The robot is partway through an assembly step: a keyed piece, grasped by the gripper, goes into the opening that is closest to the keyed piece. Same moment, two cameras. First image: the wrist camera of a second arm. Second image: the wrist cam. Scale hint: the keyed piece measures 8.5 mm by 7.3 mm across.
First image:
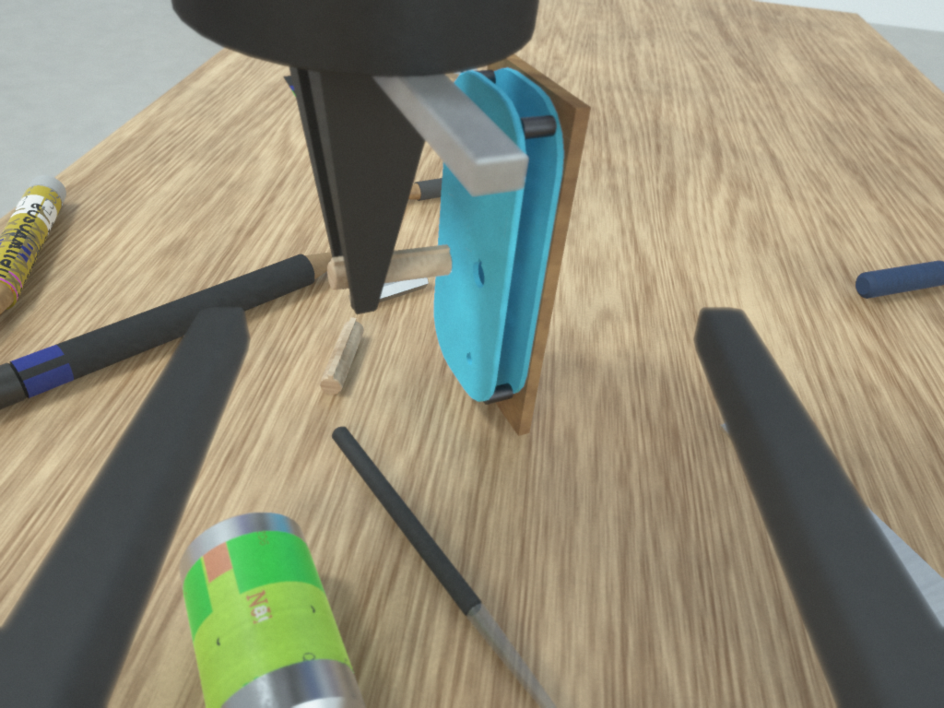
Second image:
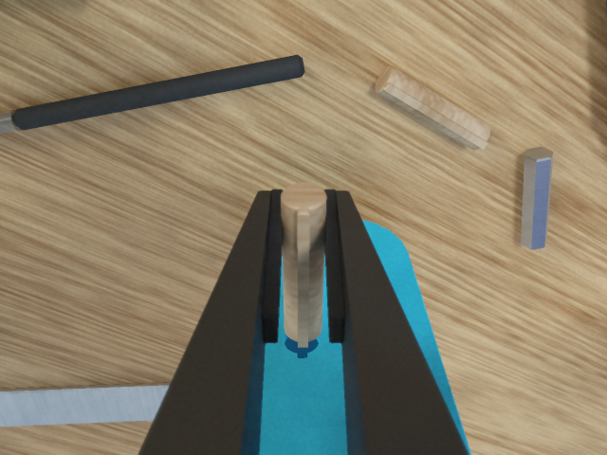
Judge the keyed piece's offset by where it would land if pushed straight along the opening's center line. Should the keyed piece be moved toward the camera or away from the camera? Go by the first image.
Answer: away from the camera
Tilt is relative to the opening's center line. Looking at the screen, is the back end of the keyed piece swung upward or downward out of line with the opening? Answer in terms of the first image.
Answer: upward
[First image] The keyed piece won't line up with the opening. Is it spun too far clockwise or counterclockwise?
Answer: It's spun 3° too far clockwise.
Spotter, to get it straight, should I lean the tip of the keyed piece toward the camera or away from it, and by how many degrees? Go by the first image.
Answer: Toward the camera, 2°
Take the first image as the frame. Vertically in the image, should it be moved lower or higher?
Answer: Lower
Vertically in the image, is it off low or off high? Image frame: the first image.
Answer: High
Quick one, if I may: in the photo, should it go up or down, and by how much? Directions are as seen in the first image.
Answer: Down, 5.1 mm
